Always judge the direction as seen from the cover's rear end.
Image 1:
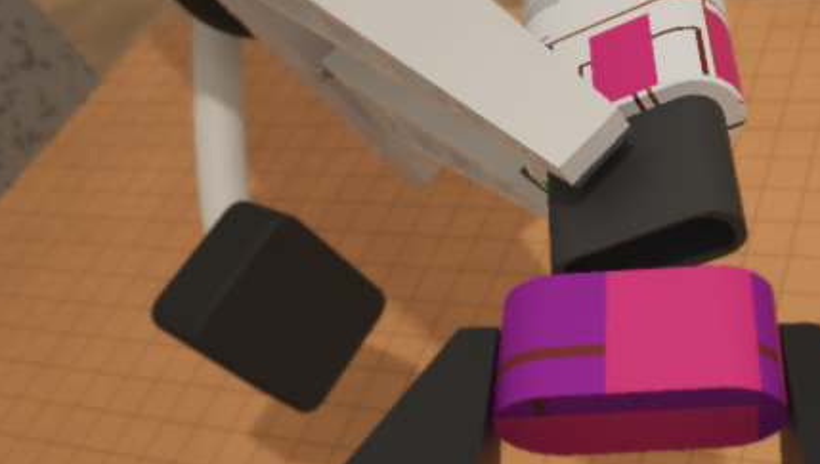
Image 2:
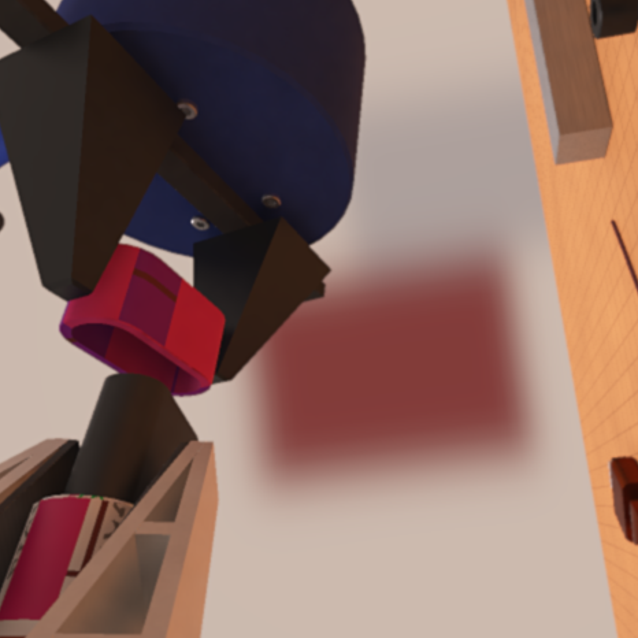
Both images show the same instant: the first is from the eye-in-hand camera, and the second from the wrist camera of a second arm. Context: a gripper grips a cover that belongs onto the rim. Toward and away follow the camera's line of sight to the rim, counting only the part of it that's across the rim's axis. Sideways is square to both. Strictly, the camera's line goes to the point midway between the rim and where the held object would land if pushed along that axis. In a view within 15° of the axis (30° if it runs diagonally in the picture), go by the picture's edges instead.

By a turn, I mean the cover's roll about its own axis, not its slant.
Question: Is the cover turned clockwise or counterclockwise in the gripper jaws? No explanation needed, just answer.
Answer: counterclockwise
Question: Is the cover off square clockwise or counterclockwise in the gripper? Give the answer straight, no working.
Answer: counterclockwise
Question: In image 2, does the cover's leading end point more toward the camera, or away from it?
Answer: toward
